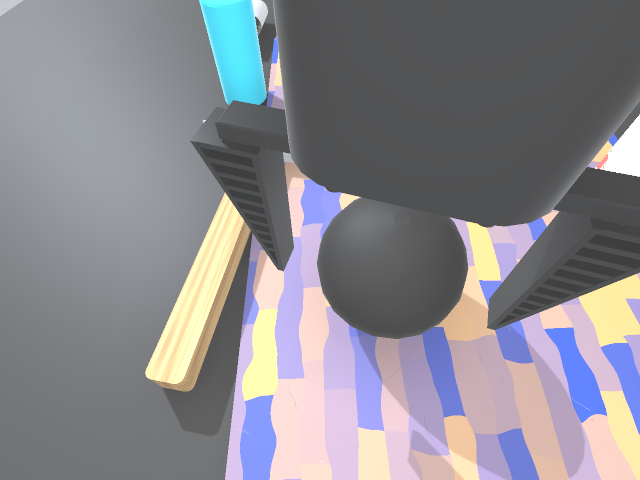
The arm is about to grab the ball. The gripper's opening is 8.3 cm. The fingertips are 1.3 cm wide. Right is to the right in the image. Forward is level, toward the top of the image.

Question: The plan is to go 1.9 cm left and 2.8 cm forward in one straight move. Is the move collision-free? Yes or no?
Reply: No
